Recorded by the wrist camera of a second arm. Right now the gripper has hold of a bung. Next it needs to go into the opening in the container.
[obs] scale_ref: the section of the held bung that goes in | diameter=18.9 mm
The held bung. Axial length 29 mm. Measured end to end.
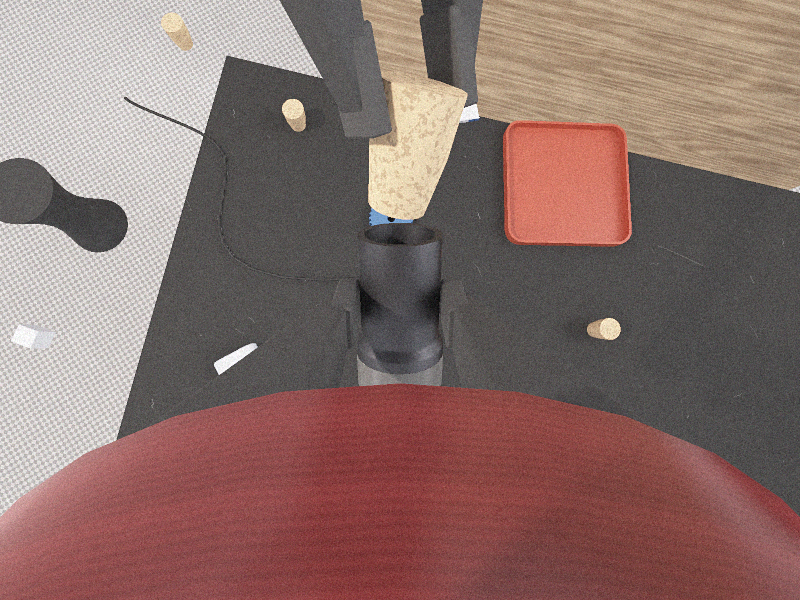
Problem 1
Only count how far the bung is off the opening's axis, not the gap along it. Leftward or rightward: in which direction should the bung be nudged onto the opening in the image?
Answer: Rightward
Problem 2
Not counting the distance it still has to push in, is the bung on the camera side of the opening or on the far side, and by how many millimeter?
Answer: On the camera side, 1.5 mm.
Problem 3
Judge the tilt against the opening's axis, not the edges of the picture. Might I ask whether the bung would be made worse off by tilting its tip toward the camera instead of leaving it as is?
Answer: No
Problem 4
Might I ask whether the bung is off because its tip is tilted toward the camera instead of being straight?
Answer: No
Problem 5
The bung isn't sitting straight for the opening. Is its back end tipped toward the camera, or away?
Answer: Toward
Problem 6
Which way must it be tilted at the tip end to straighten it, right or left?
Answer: right
